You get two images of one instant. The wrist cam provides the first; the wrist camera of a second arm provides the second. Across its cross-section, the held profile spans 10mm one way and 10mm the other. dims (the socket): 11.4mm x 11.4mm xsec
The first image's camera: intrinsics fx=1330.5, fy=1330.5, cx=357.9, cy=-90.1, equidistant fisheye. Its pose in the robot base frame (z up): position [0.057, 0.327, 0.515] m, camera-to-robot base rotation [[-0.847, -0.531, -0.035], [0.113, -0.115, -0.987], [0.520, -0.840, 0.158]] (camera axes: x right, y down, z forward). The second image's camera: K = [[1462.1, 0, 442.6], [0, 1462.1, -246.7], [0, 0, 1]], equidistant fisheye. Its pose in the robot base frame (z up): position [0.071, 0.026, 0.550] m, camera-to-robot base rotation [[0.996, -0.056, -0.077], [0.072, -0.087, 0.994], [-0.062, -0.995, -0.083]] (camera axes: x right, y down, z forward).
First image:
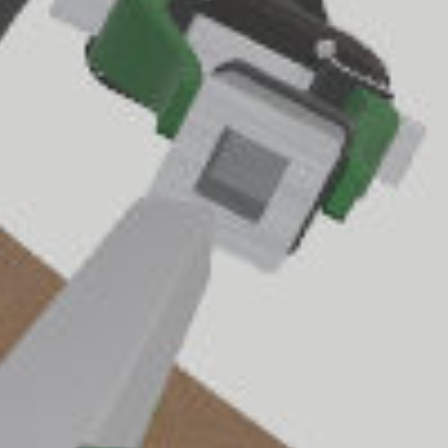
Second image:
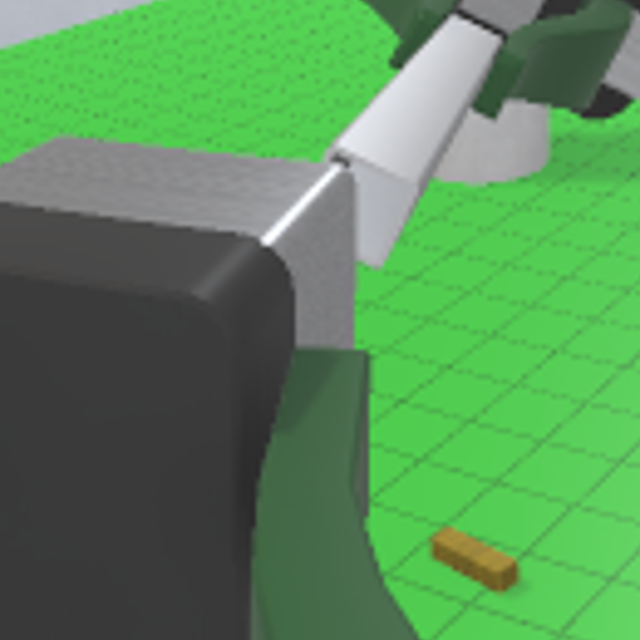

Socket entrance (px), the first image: (241, 175)
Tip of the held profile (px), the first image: (172, 240)
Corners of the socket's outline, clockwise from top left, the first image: (225, 126), (291, 160), (257, 225), (192, 190)
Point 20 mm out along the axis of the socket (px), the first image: (224, 193)
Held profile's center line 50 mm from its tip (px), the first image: (97, 366)
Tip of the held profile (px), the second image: (355, 207)
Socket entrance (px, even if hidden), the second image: (195, 305)
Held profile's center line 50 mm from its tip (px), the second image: (423, 112)
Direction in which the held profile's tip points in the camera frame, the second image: [-0.12, -0.05, -0.99]
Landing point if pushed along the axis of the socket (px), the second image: (223, 362)
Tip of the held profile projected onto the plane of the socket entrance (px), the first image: (217, 194)
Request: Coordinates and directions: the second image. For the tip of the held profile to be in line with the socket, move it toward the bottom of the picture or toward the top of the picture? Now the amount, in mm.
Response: Up, 4.4 mm
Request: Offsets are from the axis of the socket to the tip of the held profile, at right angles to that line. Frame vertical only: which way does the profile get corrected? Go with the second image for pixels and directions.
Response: Toward the top
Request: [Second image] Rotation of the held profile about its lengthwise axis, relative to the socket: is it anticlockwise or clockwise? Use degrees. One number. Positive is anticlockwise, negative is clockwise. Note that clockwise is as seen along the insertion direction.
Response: +22.6
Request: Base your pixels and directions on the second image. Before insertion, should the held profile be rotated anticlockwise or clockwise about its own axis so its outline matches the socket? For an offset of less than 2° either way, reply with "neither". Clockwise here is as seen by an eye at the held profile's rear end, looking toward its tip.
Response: Clockwise
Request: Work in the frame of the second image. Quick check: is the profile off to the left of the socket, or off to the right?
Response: It's off to the right.
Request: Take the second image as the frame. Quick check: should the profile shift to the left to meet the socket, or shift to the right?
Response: It should shift to the left.
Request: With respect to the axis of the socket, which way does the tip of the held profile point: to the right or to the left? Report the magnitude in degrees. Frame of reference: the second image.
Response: Right, 3.0°
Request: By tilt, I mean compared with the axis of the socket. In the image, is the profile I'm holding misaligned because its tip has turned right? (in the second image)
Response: Yes
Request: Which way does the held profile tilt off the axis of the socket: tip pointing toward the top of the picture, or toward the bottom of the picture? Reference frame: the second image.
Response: Up
